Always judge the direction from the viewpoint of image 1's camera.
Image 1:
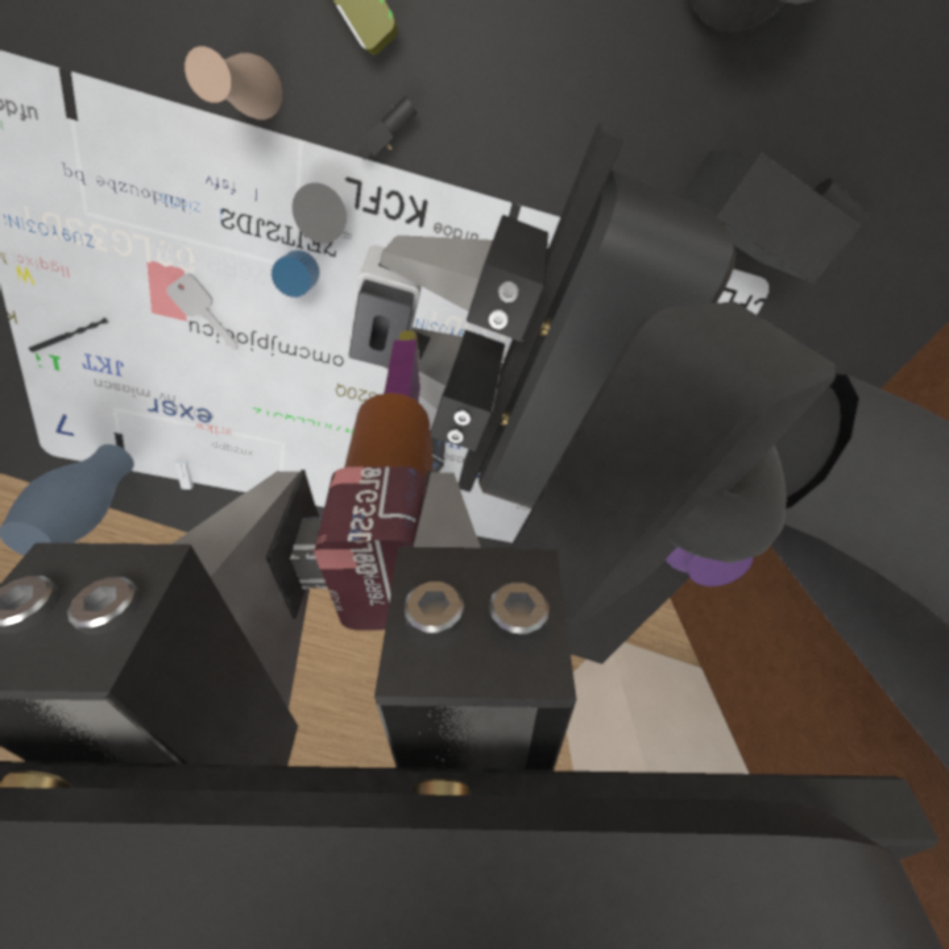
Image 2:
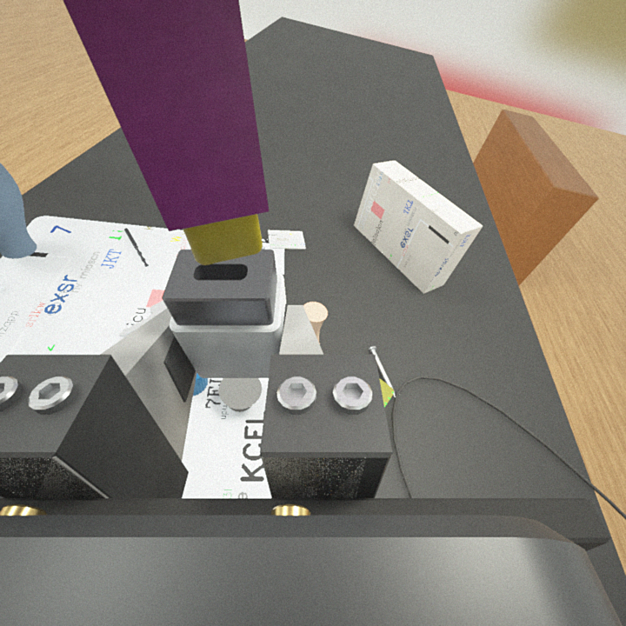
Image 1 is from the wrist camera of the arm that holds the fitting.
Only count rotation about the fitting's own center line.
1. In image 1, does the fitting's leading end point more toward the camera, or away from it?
away
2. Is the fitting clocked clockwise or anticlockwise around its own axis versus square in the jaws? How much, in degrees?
0°
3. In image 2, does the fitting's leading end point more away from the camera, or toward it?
away
